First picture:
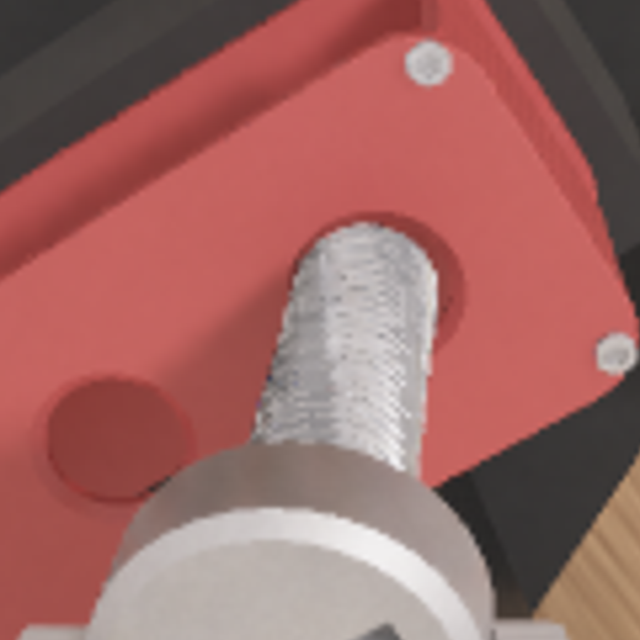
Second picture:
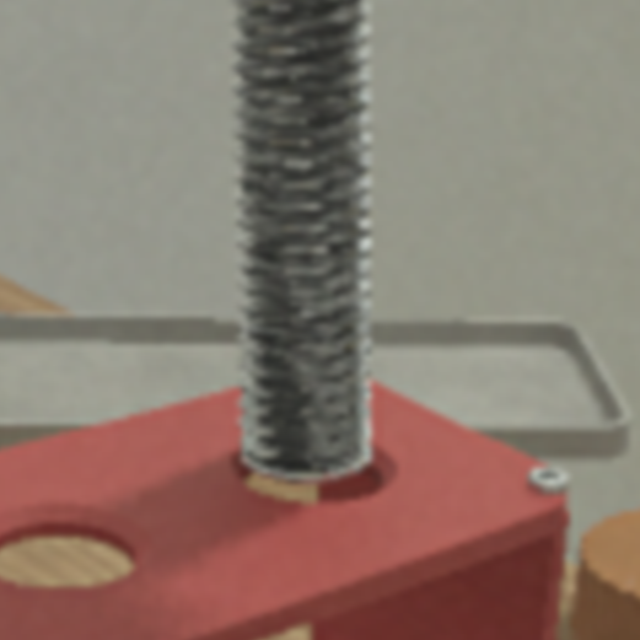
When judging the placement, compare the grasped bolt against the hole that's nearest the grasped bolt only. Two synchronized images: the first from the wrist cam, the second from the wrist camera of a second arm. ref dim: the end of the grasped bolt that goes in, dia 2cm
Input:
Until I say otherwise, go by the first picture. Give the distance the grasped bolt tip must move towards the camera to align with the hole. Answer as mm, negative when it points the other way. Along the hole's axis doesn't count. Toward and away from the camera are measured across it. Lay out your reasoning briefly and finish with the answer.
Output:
The first picture: leading end at [367, 286], hole at [376, 294]
The second picture: leading end at [305, 457], hole at [314, 465]
Let g be the gap along the axis, d the offset away from the first picture's camera, and s the offset to the right in the first picture
s ≈ -1.2 mm
In the first picture it looks -1.1 mm out along the axis: 0.38 g + 0.93 d + 0.01 s = -1.1
In the second picture it looks 1.2 mm out along the axis: 0.91 g - 0.42 d + 0.05 s = 1.2
Solving: g = 0.7 mm, d = -1.5 mm
Answer: -1.5

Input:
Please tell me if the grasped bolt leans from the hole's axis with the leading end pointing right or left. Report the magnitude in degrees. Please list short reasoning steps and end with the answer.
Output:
Leading end at [367, 286]
50 mm back along its center line: [335, 445]
If it were straight, that would be at [362, 446]
The difference has a component of 27.4 px left
At about 8.68 px/mm, that's 27.4 / 8.68 = 3.2 mm
Its back end leans asin(3.2 / 50) = 4° that way, so its leading end points right
Answer: right, 4 deg
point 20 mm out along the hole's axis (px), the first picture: [375, 351]
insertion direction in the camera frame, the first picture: [0.05, -0.55, 0.84]
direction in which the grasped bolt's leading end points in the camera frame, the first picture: [0.11, -0.54, 0.83]
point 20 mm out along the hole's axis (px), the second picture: [321, 341]
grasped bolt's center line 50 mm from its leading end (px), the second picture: [301, 136]
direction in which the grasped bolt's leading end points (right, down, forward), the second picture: [0.00, 0.94, 0.33]
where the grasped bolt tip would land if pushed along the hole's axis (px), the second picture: [305, 461]
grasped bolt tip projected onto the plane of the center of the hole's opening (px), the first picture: [367, 284]
